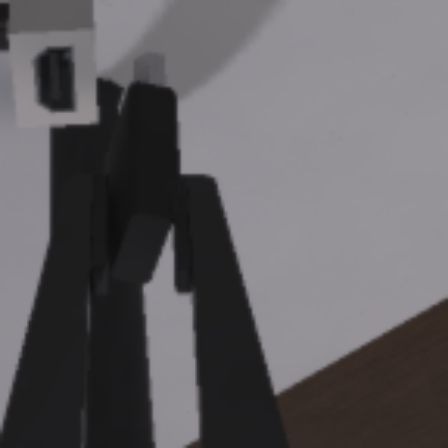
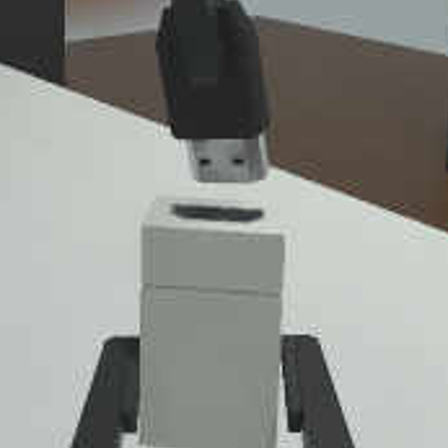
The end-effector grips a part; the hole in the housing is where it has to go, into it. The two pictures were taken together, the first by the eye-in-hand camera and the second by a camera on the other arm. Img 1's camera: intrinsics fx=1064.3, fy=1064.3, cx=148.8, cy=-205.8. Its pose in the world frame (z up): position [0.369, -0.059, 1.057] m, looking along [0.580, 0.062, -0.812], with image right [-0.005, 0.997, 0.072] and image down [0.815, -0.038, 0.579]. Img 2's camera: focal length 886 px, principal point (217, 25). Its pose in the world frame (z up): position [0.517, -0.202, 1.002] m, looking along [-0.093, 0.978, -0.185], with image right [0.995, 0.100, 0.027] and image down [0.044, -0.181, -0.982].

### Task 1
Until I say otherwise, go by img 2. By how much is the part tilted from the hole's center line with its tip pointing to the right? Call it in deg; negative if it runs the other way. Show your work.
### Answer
Tip at (229, 178)
10 mm back along its center line: (220, 126)
If it were straight, that would be at (230, 125)
The difference has a component of 10.1 px to the left
At about 5.65 px/mm, that's 10.1 / 5.65 = 1.8 mm
Its back end leans asin(1.8 / 10) = 10° that way, so its tip points to the right
Answer: +10

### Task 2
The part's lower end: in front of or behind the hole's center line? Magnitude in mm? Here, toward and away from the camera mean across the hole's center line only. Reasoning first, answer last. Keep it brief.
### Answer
Img 2: tip at (229, 178), hole at (216, 214)
Img 1: tip at (139, 84), hole at (54, 80)
Let g be the gap along the axis, d the offset away from img 2's camera, and s the offset to the right in img 2
s ≈ 1.9 mm
In img 2 it looks 6.3 mm out along the axis: 0.92 g + 0.38 d = 6.3
In img 1 it looks 13.6 mm across the axis (right is positive): 0.99 d + 0.13 s = 13.6
Solving: g = 1.3 mm, d = 13.5 mm
Answer: Behind, 13.5 mm

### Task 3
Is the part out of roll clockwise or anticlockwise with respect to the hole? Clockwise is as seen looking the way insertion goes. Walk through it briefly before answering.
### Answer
Across its tip, its midline runs from (193, 178) to (265, 178)
Matched to the hole, that would run from (190, 182) to (267, 174)
So it's rolled about 15° clockwise
Answer: Clockwise

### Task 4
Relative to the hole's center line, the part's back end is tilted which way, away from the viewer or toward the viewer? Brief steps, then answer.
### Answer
If it were straight, the part would be seen about 70° from end-on
It's seen about 67° from end-on
Its back end leans 70 - 67 = 3° toward the viewer, so its tip points away from the viewer
Answer: Toward
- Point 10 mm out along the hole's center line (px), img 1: (55, 132)
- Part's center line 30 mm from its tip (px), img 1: (141, 234)
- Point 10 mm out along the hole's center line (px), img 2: (218, 156)
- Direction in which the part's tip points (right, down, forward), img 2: [0.15, 0.96, 0.22]
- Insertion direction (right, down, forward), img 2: [-0.03, 0.98, 0.18]
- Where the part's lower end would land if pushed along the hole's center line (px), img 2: (228, 185)
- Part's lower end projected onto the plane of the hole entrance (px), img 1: (139, 78)

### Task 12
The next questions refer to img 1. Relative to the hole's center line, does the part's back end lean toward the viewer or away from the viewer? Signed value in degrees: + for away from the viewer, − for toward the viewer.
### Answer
-10

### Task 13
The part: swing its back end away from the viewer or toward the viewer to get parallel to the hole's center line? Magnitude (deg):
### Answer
Away, 10 degrees

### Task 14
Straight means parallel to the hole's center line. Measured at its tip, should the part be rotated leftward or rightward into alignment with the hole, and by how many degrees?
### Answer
Leftward, 3°
